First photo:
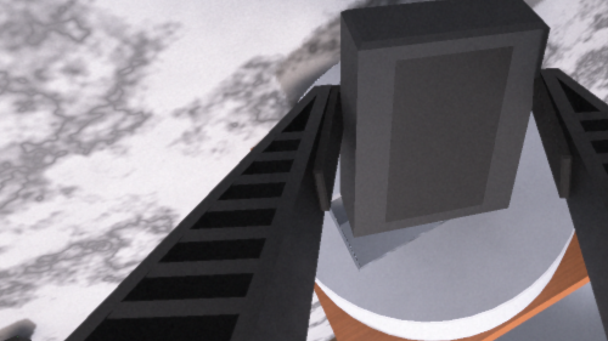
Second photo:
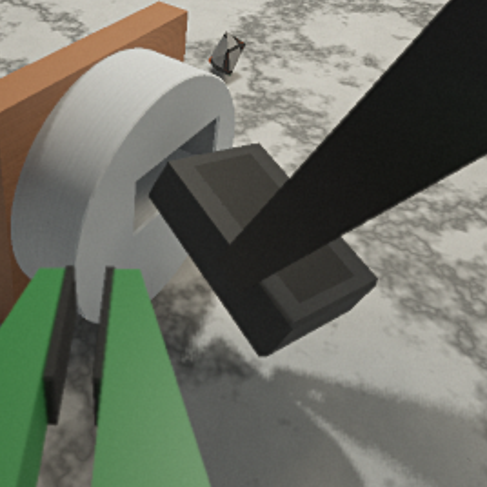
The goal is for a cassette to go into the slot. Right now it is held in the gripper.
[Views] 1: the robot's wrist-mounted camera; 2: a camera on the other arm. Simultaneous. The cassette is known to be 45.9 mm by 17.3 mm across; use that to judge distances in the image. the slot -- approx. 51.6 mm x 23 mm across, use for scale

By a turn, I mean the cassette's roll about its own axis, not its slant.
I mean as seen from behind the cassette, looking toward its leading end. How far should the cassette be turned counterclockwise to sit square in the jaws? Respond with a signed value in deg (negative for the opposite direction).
-17.6
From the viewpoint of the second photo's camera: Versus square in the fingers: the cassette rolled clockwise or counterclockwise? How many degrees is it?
Counterclockwise, 17.6°
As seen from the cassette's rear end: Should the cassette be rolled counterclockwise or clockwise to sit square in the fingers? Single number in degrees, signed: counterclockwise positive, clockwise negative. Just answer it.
-17.6
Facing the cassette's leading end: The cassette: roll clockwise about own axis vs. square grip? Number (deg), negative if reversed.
+17.6
